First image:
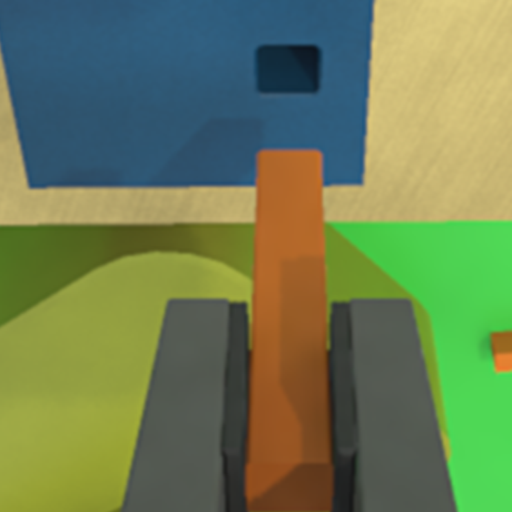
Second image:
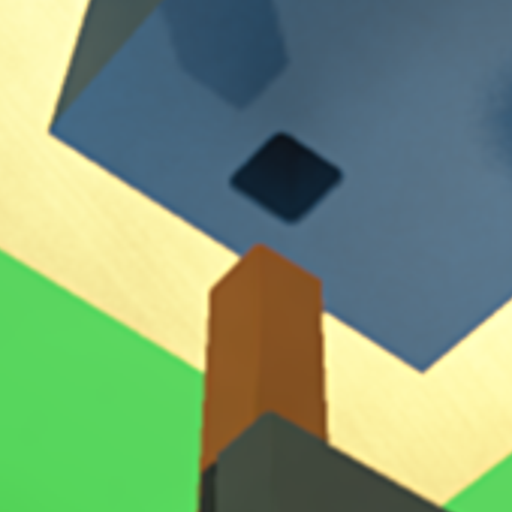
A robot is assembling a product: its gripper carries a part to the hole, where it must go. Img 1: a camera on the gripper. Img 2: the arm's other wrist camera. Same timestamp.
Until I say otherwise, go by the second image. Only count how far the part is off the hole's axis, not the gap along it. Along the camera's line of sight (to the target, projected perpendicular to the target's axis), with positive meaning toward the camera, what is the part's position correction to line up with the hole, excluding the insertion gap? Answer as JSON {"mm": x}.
{"mm": -1}
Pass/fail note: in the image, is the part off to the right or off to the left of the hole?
Off to the left
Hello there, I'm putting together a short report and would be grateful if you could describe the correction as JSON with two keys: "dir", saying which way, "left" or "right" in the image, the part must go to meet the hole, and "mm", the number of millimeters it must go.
{"dir": "right", "mm": 1}
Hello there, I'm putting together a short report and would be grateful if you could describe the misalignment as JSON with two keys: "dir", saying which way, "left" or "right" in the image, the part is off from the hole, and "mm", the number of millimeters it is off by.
{"dir": "left", "mm": 1}
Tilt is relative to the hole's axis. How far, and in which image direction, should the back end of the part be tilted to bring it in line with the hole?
2° to the left
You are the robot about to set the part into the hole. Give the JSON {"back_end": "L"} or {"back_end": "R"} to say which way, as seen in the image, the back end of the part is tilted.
{"back_end": "R"}
